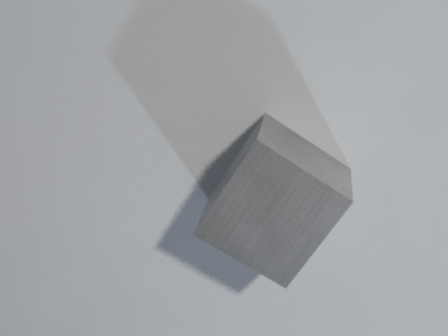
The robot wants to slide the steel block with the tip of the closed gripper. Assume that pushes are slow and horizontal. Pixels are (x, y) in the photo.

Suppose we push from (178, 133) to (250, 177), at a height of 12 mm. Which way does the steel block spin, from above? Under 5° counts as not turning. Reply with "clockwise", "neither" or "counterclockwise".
neither

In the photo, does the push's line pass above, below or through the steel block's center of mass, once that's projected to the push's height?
Through it

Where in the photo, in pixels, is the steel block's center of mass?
(275, 200)

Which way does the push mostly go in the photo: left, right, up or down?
right
